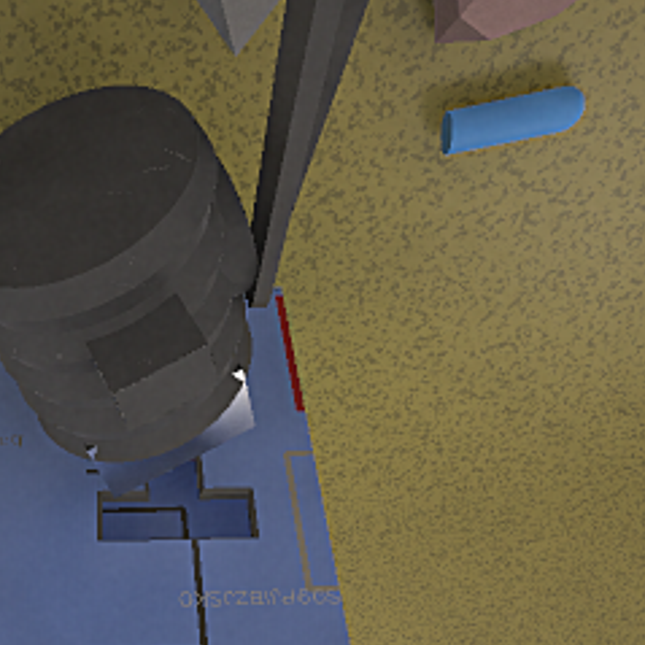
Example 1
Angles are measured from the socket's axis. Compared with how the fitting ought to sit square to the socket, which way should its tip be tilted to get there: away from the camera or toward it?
Toward it
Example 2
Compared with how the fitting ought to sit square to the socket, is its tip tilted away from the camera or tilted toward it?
Away from the camera
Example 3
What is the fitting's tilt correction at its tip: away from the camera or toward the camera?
The tip needs 6° toward the camera.
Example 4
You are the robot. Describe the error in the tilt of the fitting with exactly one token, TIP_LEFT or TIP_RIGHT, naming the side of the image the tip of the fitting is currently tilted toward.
TIP_RIGHT
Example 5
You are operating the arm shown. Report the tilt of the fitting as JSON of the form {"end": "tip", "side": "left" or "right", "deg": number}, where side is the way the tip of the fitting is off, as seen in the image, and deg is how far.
{"end": "tip", "side": "right", "deg": 17}
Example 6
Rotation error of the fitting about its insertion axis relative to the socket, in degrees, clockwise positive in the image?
-19
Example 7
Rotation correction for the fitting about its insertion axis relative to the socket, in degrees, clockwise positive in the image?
+19
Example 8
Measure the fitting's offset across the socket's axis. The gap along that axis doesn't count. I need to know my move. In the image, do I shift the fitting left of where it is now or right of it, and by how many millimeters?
Right of it, 5 mm
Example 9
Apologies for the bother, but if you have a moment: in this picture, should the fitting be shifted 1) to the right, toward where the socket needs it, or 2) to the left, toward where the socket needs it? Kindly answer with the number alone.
1
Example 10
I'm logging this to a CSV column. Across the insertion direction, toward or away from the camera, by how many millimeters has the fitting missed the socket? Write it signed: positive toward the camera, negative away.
-6
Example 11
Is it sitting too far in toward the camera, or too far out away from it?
Too far out away from it
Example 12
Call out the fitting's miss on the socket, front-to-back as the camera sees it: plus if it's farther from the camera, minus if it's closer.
+6 mm
